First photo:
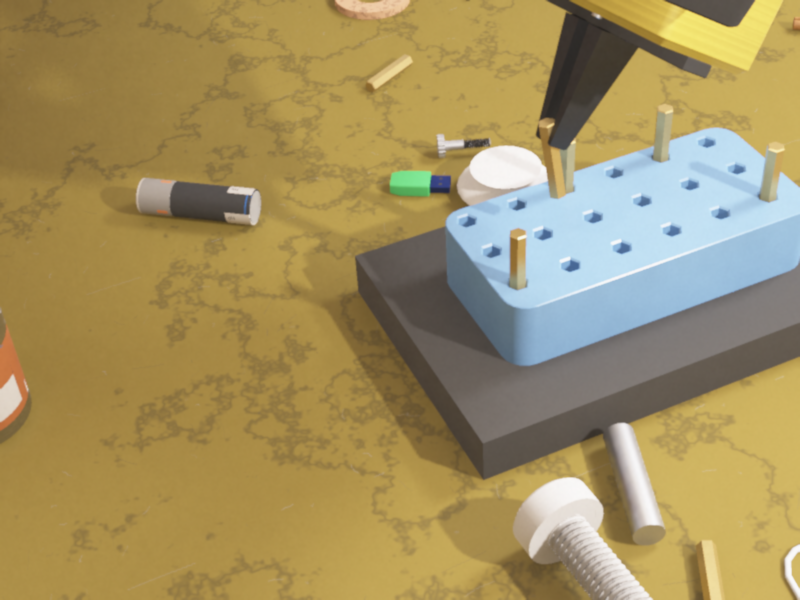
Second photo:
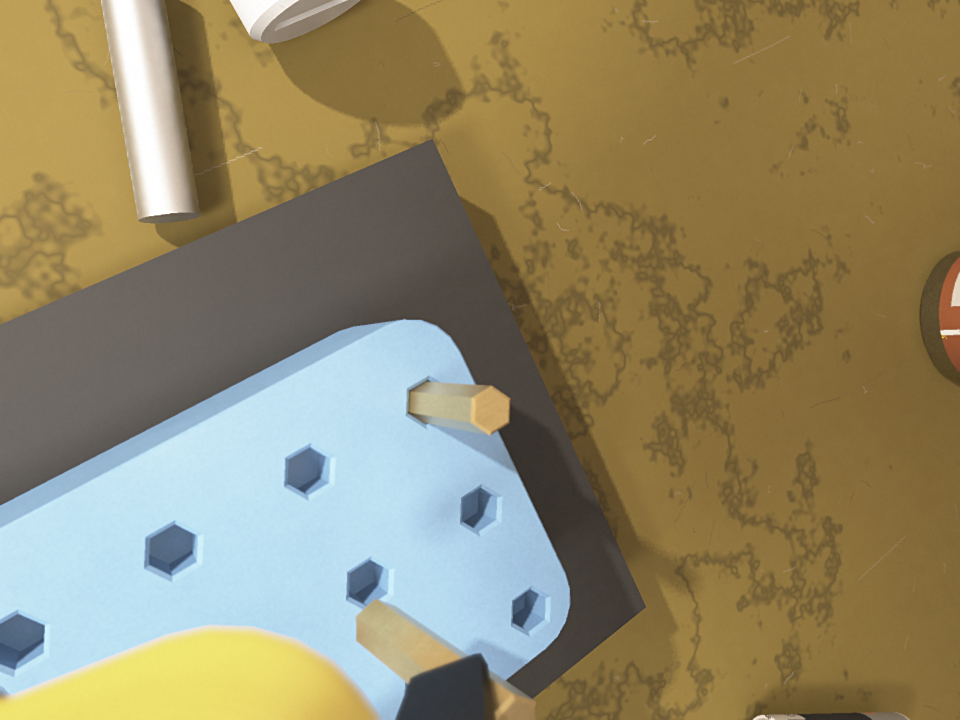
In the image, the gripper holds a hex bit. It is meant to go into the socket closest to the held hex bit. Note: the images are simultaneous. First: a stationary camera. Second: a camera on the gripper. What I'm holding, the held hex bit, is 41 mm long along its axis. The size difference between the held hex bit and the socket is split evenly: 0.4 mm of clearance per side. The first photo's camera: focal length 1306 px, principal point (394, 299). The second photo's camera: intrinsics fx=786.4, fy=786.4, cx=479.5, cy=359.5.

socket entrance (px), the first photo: (542, 233)
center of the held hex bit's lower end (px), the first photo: (557, 195)
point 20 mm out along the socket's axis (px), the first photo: (543, 201)
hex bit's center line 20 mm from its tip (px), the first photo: (552, 160)
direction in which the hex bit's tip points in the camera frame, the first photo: [0.20, 0.78, 0.60]
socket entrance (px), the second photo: (370, 584)
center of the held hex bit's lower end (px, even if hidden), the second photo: (374, 622)
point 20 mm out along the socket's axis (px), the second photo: (403, 612)
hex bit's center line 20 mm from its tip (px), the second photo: (433, 666)
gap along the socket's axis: 2.4 cm
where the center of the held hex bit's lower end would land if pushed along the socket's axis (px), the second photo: (338, 586)
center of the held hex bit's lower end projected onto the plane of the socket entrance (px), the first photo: (556, 233)

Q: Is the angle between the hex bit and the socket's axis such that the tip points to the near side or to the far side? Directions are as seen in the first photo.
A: near side

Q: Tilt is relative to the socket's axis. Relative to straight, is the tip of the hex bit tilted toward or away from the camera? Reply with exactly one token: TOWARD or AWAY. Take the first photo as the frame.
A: TOWARD

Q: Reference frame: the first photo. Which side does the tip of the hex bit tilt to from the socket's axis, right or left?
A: right

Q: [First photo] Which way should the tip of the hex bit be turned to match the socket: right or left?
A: Left

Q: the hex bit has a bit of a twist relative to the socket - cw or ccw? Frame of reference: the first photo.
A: ccw

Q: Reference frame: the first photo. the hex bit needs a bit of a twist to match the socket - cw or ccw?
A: cw

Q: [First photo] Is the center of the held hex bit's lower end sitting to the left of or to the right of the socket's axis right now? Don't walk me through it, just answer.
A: right

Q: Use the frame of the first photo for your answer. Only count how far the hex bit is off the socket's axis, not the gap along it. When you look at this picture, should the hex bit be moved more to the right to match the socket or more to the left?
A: left
